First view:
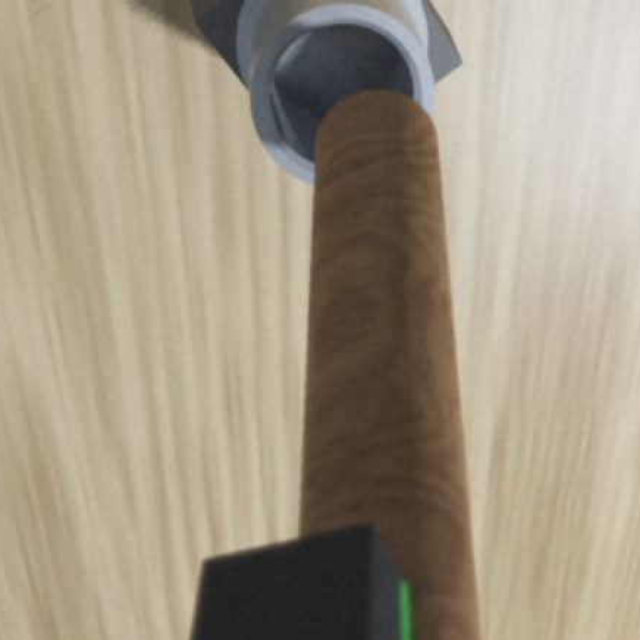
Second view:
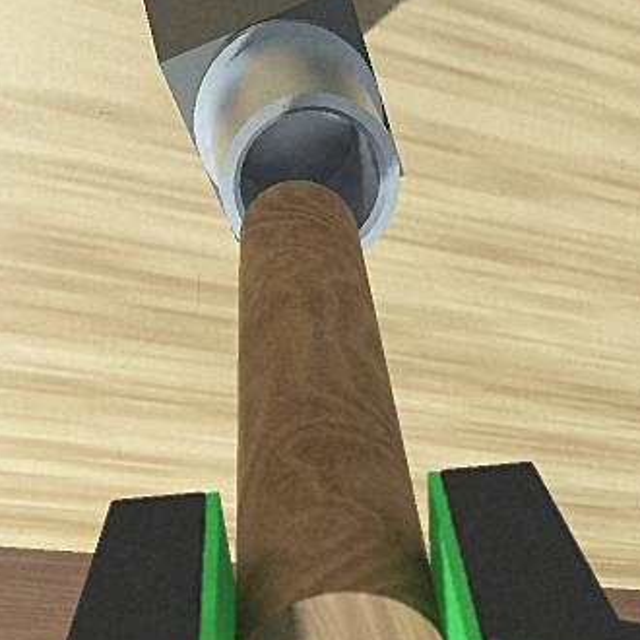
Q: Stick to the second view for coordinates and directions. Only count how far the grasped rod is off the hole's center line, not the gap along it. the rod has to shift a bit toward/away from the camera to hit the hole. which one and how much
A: toward, 2.1 mm

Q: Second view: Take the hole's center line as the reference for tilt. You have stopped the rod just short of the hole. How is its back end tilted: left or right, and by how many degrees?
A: Left, 4°

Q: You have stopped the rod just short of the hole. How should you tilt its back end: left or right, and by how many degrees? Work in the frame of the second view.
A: Right, 4°

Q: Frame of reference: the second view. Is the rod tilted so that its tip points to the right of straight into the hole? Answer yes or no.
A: yes

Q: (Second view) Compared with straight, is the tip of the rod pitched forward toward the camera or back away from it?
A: The tip is pitched back away from the camera.

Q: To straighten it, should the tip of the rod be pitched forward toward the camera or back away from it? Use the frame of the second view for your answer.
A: The tip should be pitched forward toward the camera.

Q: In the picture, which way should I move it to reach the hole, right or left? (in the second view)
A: right

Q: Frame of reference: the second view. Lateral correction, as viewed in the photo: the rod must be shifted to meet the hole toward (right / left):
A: Right

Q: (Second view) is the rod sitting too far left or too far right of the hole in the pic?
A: too far left
